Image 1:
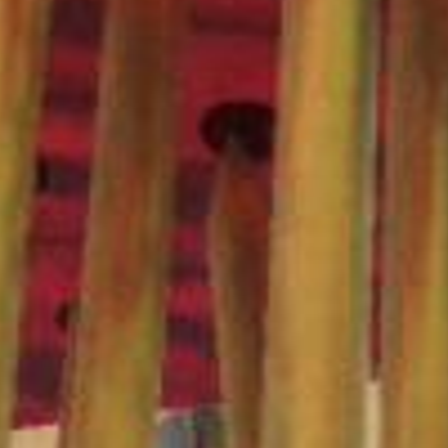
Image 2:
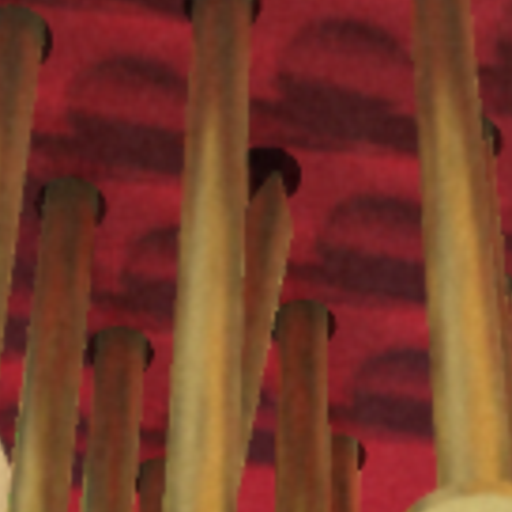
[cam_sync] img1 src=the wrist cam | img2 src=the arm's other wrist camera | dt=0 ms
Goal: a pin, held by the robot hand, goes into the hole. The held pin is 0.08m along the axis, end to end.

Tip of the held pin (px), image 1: (232, 138)
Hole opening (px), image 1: (247, 132)
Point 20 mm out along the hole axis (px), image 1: (230, 435)
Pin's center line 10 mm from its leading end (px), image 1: (248, 283)
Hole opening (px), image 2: (265, 175)
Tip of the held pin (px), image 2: (276, 174)
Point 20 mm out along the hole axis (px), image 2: (261, 364)
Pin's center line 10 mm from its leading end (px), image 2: (256, 264)
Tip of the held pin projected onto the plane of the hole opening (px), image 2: (276, 172)
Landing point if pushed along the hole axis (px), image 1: (232, 136)

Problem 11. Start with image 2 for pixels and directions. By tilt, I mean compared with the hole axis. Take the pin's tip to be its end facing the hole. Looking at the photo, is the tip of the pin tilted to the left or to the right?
To the right.

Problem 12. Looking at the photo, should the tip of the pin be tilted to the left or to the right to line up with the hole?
To the left.

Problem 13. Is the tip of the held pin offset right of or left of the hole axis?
Right

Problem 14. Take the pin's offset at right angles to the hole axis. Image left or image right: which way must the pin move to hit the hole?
Image left
